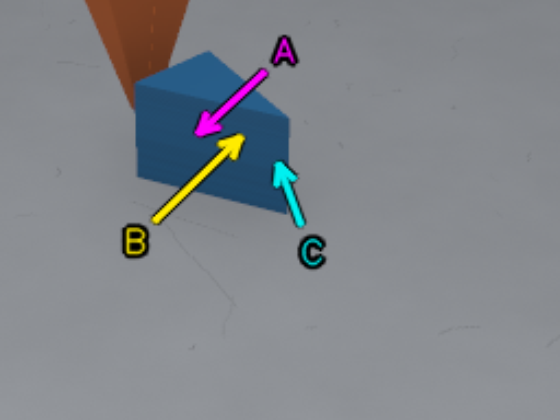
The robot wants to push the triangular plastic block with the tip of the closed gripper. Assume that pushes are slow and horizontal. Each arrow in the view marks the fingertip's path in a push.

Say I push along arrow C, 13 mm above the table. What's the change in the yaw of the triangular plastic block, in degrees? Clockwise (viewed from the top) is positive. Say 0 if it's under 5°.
-17
